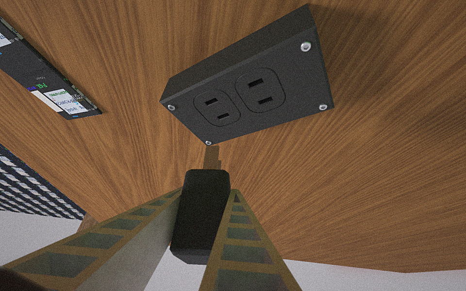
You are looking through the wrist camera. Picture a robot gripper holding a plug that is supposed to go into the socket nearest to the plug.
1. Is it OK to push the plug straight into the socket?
No. Twist the plug 28° counterclockwise, as seen from its back end. Move the plug 2.2 mm left and 3.2 mm toward the camera. Then push it straight in.
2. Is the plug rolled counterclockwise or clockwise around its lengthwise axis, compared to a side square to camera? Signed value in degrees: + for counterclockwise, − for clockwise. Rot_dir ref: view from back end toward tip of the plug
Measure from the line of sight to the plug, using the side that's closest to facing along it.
10
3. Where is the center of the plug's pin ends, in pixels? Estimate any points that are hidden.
[214, 153]
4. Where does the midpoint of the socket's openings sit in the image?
[217, 109]
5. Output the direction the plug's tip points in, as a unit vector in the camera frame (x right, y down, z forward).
[0.04, -0.79, 0.61]
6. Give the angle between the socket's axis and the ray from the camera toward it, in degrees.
44°
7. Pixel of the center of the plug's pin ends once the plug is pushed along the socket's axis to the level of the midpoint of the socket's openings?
[220, 114]
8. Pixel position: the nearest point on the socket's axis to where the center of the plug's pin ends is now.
[210, 149]
